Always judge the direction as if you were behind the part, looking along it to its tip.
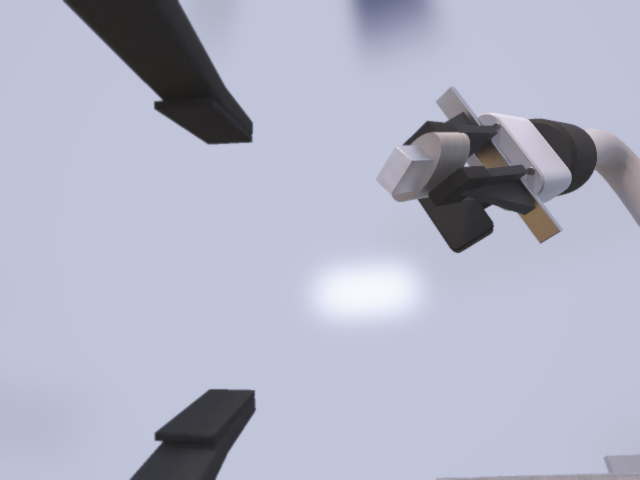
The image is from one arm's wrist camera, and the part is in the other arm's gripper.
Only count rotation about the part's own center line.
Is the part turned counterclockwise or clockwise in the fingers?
clockwise
